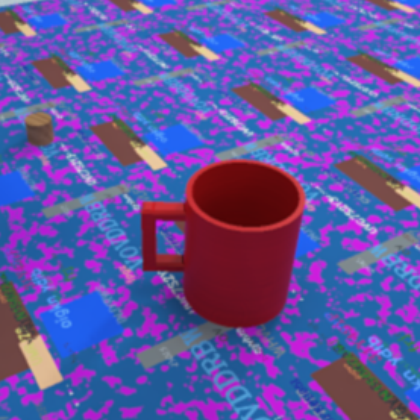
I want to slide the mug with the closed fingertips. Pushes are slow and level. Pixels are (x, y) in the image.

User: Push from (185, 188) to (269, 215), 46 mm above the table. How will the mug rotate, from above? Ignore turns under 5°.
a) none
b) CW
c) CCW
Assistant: b
